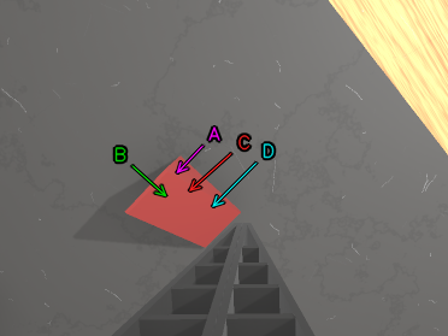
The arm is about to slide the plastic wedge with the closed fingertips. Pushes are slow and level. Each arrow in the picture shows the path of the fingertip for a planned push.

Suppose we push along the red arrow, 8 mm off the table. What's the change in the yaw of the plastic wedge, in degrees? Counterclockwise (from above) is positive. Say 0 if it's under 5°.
0
